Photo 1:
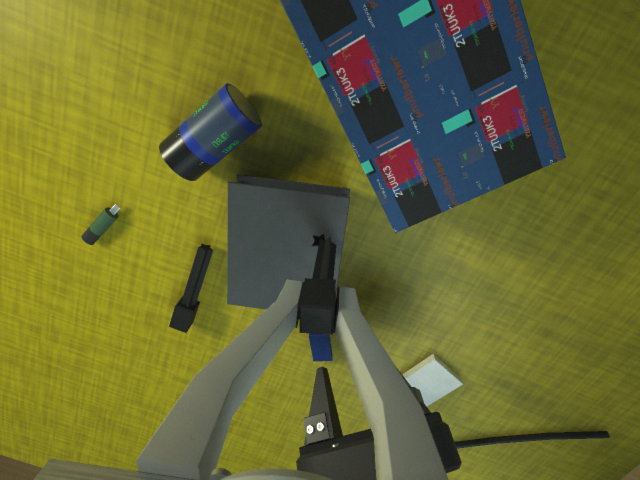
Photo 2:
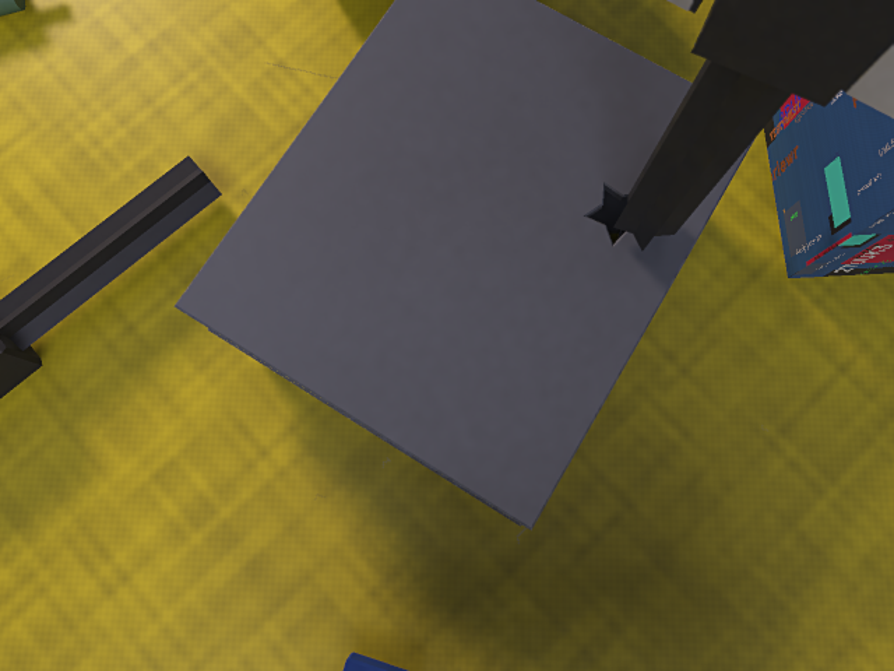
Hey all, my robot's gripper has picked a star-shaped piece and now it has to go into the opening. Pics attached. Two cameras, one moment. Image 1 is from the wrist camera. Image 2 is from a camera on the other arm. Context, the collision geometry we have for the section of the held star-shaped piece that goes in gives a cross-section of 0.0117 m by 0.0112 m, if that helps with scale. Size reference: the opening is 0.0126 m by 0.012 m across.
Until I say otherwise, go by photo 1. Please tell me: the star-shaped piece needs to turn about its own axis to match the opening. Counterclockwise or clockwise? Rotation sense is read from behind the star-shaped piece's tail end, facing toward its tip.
clockwise
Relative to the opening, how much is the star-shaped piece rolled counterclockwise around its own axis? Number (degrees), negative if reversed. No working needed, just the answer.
6
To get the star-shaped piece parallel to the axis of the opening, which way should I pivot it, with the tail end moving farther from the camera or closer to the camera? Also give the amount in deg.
0°
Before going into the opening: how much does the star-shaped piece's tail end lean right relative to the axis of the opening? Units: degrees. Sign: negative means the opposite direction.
0
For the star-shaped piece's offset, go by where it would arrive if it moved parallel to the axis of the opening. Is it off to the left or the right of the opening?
right
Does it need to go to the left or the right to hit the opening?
left
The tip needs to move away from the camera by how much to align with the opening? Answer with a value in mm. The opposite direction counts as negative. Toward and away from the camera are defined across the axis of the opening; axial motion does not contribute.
-0.1
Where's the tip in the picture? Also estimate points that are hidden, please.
(327, 244)
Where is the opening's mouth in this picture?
(320, 241)
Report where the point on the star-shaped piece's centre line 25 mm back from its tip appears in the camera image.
(324, 261)
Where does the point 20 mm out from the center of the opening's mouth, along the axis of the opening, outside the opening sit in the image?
(317, 255)
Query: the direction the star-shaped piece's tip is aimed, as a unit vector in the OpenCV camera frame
[0.08, -0.40, 0.91]
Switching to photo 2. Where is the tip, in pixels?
(644, 221)
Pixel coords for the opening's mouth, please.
(619, 213)
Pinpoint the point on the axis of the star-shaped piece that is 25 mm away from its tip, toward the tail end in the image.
(686, 161)
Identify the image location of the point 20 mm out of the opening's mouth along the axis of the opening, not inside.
(647, 167)
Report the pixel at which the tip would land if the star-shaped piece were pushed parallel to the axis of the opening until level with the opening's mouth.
(641, 226)
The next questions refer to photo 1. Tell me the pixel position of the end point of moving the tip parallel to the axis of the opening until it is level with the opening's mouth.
(327, 243)
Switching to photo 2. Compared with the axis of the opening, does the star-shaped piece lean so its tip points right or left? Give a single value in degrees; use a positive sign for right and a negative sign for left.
0
